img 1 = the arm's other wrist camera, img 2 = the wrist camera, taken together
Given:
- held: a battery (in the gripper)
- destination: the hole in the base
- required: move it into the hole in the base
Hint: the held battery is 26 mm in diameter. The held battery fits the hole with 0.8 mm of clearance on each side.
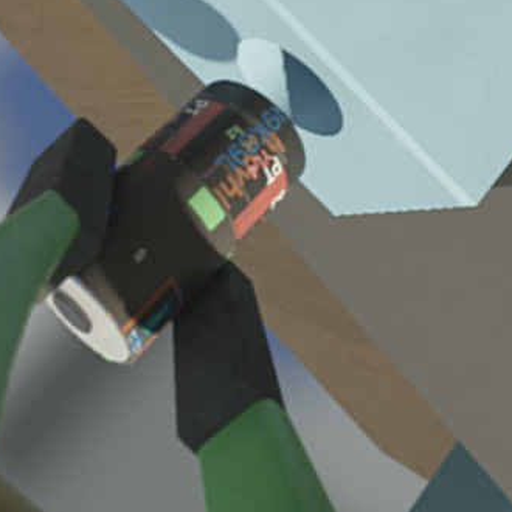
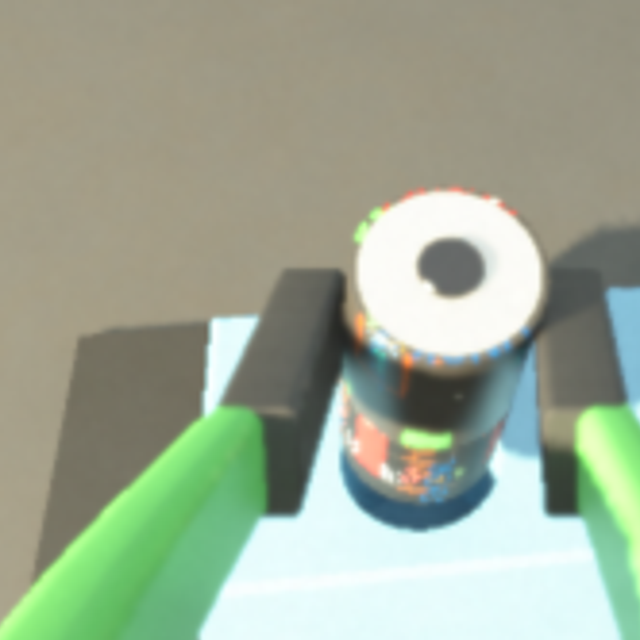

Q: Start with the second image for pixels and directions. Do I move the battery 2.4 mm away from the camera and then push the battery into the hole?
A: No. Tilt the battery's back end 5° left and 12° away from the camera, pivoting on its tip. Then make that move, and slide it straight in.
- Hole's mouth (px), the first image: (288, 89)
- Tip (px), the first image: (252, 131)
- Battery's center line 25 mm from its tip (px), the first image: (171, 213)
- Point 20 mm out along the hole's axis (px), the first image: (226, 156)
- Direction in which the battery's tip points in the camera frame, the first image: [0.66, -0.59, 0.47]
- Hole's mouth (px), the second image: (421, 456)
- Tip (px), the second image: (420, 423)
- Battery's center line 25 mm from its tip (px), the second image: (433, 355)
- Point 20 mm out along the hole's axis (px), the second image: (419, 385)
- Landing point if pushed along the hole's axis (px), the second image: (421, 468)
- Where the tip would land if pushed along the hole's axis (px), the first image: (293, 87)

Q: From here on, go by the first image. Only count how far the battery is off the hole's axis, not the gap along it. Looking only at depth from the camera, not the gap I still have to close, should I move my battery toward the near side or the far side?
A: Toward the far side.

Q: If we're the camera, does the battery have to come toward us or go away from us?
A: away from us
